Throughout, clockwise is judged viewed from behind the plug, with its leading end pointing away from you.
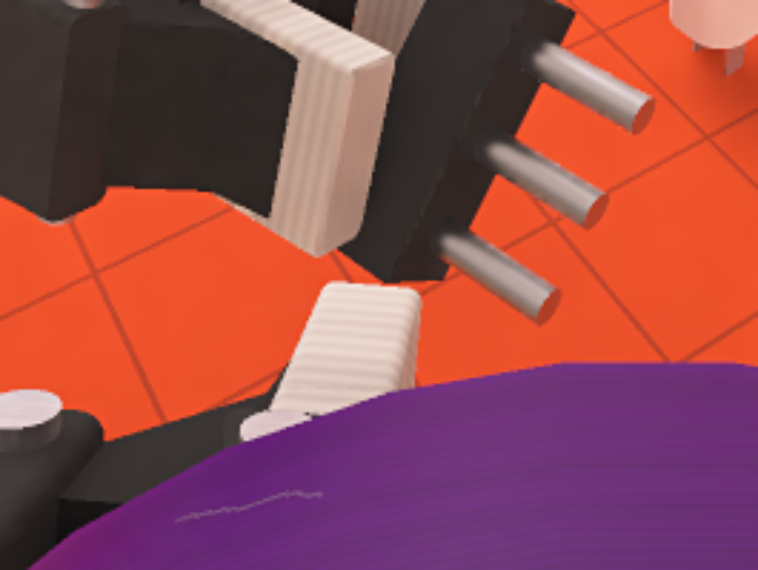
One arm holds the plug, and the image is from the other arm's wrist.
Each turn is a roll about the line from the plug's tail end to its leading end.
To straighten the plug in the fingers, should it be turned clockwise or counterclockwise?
Clockwise
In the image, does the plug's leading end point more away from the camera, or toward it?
Toward
